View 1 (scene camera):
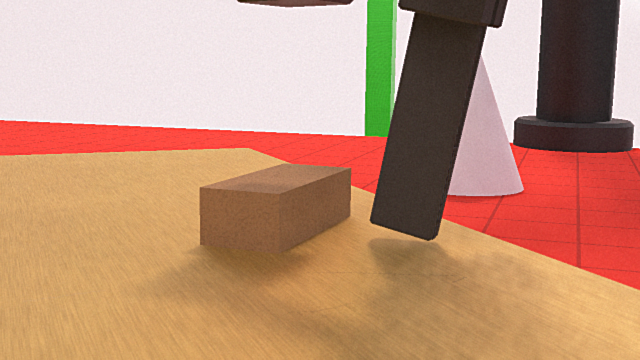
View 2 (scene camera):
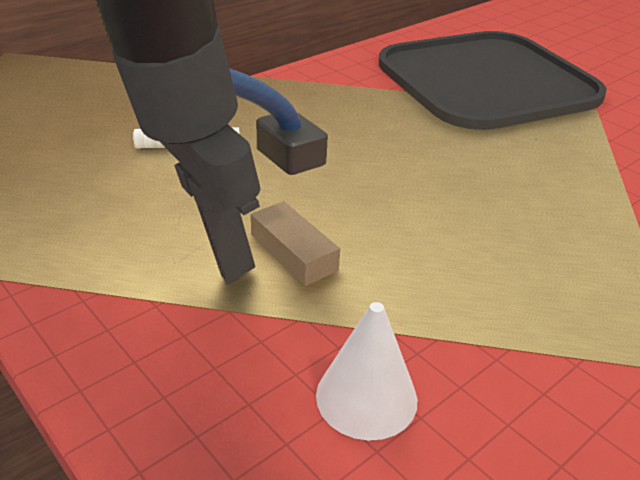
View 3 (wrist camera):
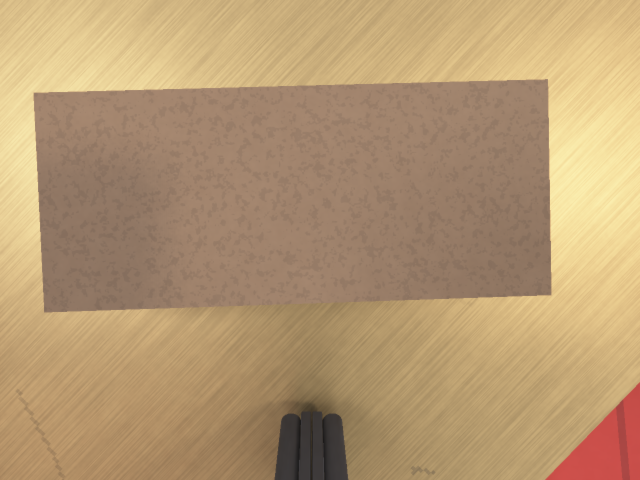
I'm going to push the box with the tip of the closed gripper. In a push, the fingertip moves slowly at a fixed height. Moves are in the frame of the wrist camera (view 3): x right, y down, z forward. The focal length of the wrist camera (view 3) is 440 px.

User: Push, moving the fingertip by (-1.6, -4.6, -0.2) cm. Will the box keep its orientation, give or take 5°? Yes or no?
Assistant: No

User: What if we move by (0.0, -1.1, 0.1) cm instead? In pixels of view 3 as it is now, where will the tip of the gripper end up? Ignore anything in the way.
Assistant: (311, 406)

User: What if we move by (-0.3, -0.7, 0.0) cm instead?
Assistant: (295, 430)
